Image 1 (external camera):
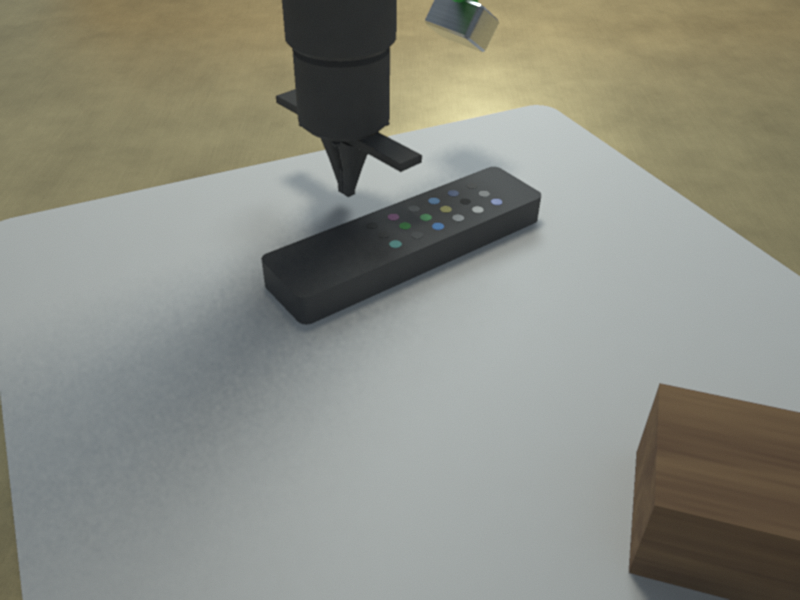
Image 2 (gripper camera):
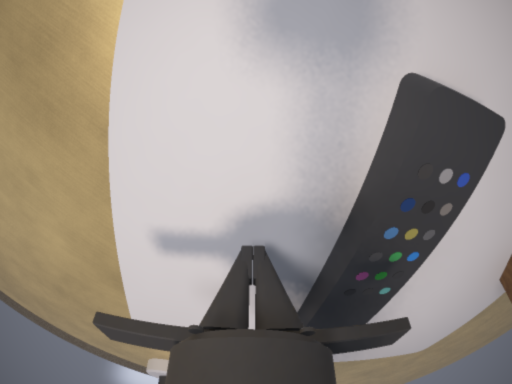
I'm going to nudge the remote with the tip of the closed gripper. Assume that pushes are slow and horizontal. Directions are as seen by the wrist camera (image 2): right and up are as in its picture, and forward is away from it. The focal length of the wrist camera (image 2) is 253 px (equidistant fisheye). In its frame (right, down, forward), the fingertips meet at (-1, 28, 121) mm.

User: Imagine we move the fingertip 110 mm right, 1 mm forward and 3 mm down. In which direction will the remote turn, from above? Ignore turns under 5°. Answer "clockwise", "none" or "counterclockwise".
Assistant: clockwise

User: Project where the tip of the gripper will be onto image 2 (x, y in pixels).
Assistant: (436, 243)

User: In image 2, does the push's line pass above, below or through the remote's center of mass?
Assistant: Above it

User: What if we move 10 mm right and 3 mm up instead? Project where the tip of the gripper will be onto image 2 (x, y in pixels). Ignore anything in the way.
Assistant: (274, 243)
